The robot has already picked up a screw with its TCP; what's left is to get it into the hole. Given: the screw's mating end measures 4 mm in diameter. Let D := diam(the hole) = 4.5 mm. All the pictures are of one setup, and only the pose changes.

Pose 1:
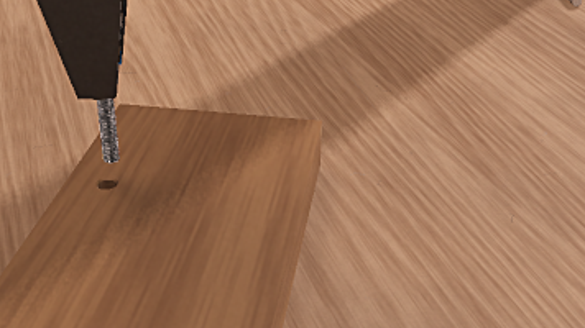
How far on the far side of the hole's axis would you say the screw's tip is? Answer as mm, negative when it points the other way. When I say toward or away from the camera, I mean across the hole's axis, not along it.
3.1
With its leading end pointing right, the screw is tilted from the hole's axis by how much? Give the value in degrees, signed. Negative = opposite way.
0
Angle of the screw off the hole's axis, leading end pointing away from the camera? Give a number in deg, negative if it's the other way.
0
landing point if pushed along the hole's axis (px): (113, 176)

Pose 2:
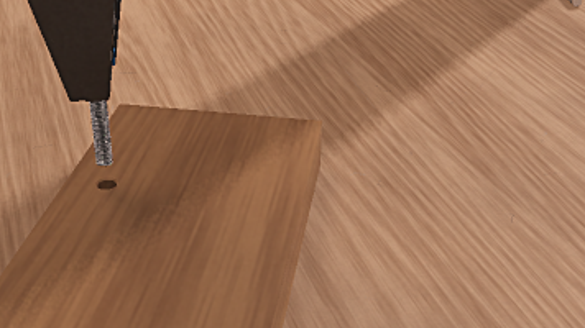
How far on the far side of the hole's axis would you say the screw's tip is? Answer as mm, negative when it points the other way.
0.0
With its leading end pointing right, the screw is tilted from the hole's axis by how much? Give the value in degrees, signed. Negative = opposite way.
0
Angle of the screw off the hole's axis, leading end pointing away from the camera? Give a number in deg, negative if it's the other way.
0
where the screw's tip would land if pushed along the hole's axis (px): (106, 183)

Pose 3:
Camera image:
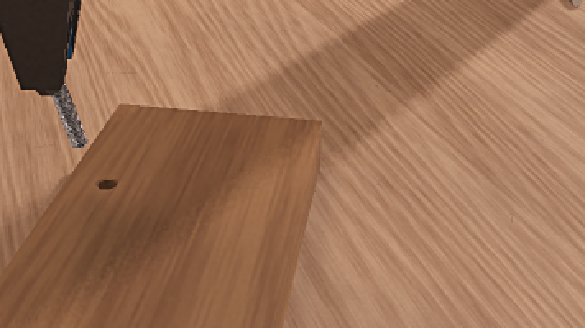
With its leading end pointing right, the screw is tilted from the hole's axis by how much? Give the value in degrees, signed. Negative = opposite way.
11
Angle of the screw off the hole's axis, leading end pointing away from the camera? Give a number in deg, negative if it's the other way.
10
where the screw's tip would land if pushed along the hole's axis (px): (84, 184)

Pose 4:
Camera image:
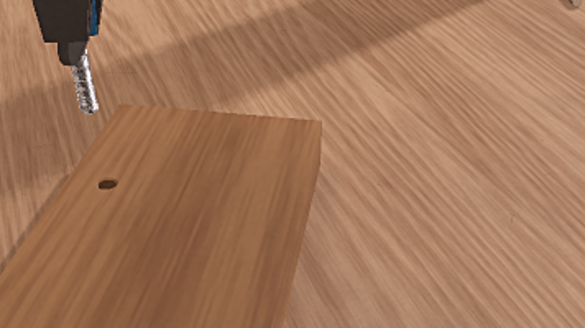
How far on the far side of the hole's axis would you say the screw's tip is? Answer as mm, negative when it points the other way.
-0.3
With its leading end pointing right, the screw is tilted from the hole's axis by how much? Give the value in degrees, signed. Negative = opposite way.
3
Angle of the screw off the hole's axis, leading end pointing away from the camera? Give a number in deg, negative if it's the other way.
20
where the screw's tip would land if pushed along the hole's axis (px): (97, 185)

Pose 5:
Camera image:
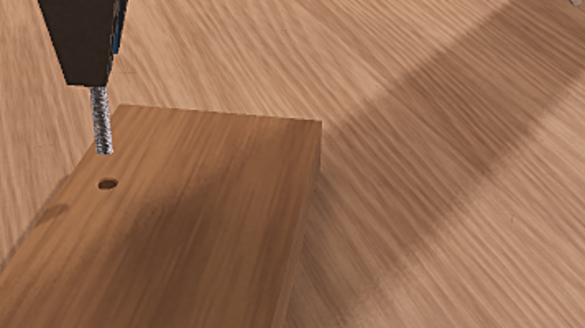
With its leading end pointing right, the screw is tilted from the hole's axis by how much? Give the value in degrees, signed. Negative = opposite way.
0
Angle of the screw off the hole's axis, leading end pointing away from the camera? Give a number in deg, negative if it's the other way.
-3
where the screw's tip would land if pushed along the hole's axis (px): (107, 183)

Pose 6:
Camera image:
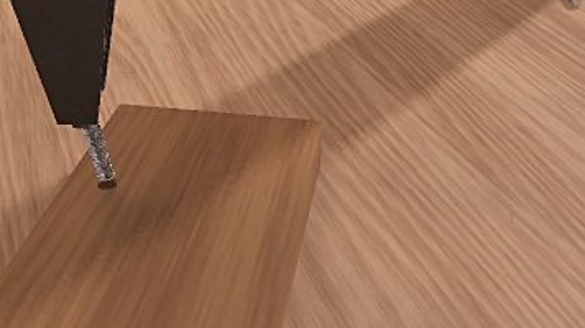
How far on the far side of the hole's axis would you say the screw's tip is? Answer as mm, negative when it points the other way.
-1.1
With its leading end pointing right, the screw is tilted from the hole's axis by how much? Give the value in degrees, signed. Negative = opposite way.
8
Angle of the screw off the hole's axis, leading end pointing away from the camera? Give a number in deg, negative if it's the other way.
8
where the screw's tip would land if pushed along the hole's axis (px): (107, 186)

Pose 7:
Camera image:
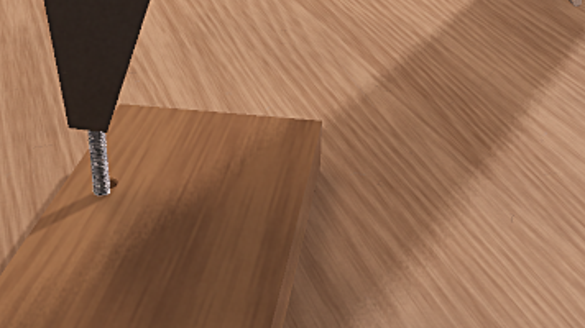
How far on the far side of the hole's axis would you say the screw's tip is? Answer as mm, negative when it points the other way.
-4.4
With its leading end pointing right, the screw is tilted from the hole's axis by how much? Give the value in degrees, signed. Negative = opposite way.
-1
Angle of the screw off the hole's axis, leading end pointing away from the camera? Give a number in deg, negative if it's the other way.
-7
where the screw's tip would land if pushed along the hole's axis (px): (102, 193)

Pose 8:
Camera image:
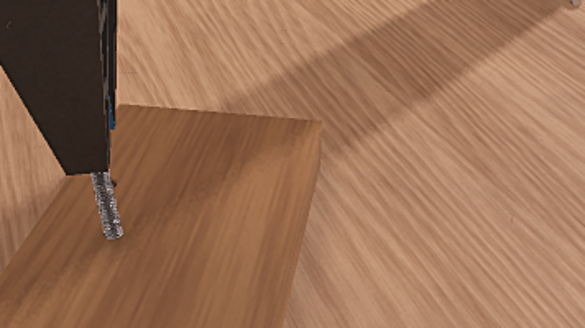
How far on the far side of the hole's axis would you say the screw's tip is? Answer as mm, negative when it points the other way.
-21.9
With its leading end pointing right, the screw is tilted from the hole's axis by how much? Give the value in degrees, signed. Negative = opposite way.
6
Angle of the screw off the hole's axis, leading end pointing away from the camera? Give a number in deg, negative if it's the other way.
-4
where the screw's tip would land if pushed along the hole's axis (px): (113, 236)
